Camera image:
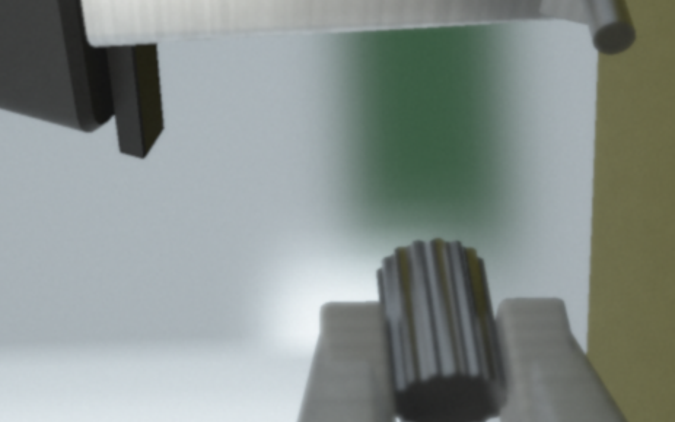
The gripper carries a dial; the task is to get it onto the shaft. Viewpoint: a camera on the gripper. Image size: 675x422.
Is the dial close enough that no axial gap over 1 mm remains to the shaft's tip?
No
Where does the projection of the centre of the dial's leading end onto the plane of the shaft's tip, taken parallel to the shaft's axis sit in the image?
(421, 177)
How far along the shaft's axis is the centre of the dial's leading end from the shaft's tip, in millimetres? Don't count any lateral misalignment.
17.2 mm
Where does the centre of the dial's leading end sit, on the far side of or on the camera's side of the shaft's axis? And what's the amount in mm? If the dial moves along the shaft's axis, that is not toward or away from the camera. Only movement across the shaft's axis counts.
18.4 mm to the far side
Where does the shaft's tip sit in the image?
(614, 38)
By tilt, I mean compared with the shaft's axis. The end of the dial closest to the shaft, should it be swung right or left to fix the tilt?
It should be swung right.
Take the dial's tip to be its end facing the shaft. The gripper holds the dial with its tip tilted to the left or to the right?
The tip is tilted to the left.
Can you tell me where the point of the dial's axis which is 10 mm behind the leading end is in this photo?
(439, 337)
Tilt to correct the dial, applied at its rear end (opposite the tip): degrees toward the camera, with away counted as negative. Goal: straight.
2.7°
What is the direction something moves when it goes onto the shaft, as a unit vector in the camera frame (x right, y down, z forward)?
[0.04, -0.72, 0.70]
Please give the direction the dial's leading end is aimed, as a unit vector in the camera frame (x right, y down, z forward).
[-0.01, -0.74, 0.67]
